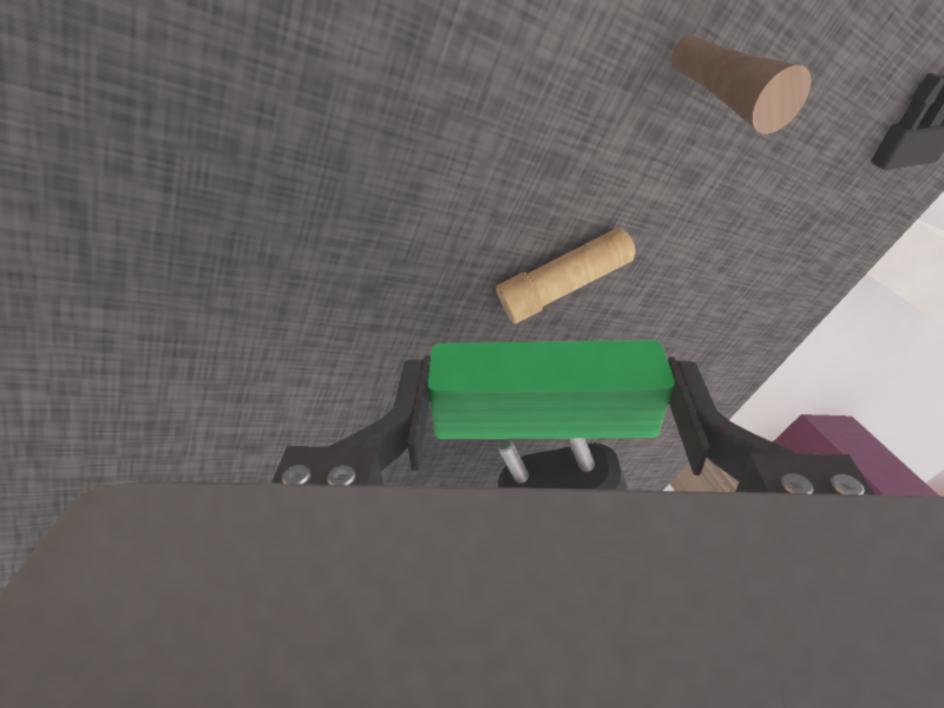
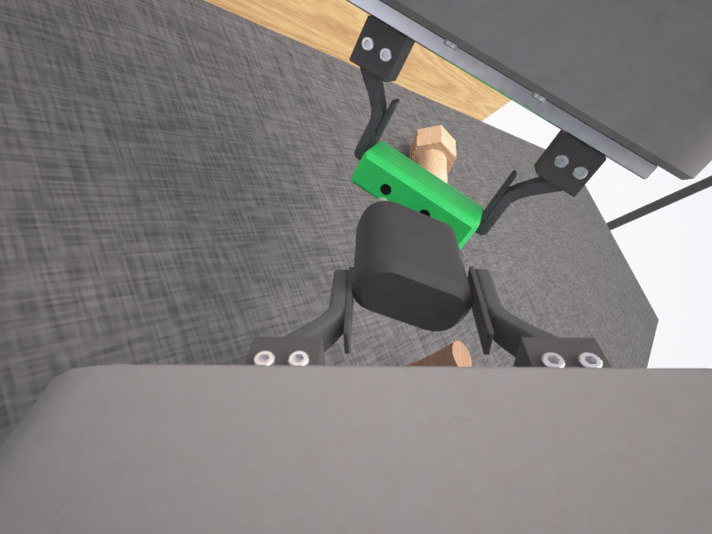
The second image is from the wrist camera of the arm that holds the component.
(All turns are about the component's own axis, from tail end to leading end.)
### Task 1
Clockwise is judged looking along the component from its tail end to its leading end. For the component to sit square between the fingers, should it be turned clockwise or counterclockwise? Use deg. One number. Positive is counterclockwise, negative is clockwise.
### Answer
26
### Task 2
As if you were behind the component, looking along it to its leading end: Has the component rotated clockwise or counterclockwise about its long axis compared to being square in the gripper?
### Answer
clockwise
